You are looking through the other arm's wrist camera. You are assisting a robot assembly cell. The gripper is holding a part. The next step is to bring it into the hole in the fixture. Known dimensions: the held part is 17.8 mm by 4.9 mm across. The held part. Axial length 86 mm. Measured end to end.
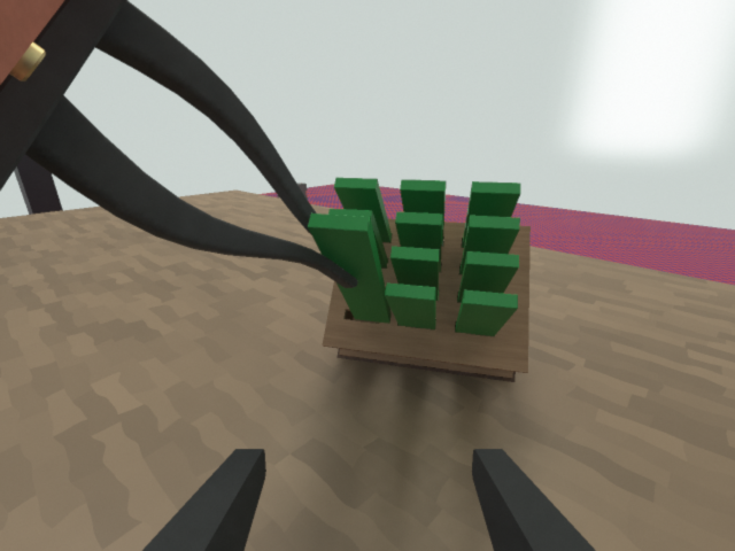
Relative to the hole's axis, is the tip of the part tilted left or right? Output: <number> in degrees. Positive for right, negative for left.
-3
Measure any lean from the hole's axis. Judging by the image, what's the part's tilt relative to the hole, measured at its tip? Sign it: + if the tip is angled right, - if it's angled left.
-3°
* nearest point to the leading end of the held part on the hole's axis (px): (362, 315)
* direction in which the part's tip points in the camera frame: [0.13, 0.42, 0.90]
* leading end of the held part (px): (373, 316)
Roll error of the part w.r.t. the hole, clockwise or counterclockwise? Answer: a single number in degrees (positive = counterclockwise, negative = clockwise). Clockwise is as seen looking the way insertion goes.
0
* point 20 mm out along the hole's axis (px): (354, 306)
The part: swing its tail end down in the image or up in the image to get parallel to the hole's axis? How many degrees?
5° down
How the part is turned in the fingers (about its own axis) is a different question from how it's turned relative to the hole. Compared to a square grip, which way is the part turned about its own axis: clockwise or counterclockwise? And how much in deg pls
0°
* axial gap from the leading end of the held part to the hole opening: 1 mm
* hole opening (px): (362, 316)
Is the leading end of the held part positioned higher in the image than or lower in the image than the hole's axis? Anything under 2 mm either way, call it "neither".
neither
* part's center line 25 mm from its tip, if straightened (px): (363, 304)
